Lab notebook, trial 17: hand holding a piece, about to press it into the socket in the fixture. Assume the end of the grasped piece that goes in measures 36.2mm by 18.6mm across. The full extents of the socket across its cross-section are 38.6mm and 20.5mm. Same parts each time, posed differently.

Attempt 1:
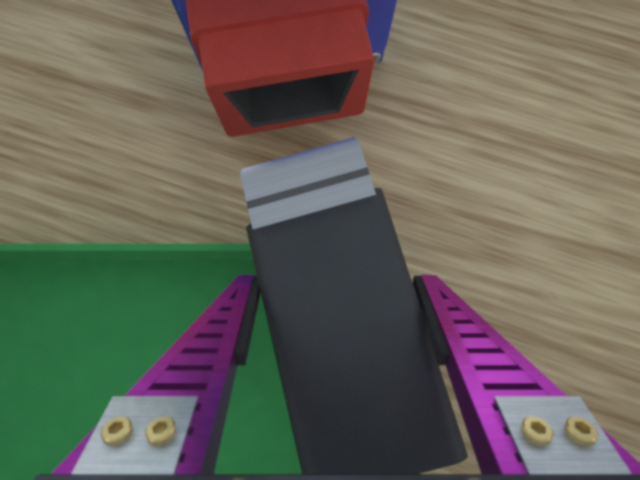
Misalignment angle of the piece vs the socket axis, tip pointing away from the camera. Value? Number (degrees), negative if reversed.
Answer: 1
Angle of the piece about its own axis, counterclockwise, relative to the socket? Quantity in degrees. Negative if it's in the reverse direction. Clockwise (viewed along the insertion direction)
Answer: 5
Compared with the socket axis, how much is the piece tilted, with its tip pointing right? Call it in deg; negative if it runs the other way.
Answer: -4
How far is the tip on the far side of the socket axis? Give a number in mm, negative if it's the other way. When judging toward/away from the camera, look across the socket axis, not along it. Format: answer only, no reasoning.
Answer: 2.6
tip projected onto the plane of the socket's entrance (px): x=290, y=107
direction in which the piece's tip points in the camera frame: [-0.26, -0.94, 0.24]
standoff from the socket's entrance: 20.8 mm

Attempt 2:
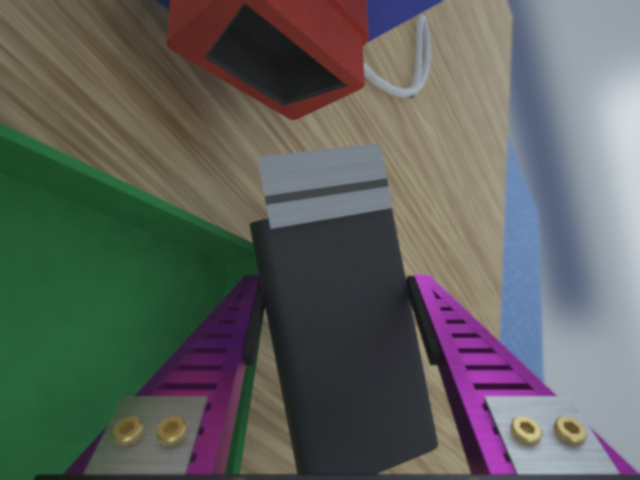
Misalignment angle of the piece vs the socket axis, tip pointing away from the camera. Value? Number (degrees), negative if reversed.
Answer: -13
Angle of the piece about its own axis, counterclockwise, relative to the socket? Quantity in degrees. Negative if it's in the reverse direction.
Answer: 33
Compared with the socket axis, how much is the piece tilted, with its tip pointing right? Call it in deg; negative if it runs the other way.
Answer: -11
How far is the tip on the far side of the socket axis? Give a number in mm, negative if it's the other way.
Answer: 10.1
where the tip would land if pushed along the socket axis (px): x=310, y=90
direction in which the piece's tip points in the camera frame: [-0.19, -0.98, 0.01]
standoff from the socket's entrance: 22.7 mm

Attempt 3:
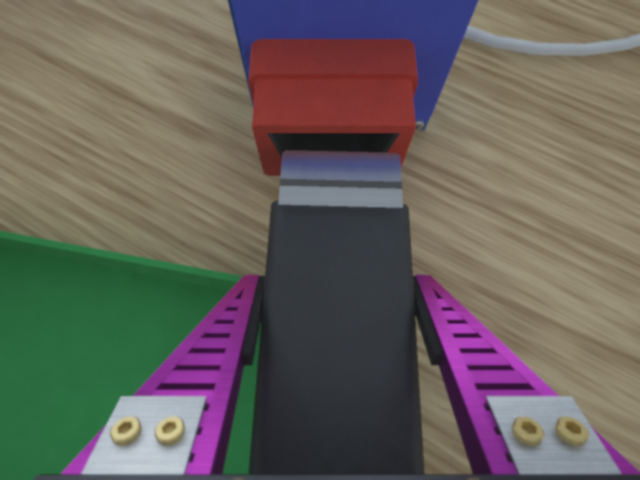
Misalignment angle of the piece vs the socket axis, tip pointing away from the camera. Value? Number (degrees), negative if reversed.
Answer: 2
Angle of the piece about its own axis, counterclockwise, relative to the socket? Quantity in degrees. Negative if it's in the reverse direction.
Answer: 0
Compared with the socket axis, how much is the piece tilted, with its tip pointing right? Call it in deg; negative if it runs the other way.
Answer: 2
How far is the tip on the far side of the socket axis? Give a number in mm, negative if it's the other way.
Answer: 0.2
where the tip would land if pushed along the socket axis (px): x=339, y=153
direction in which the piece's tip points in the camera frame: [0.03, -0.93, 0.38]
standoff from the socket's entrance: 5.2 mm
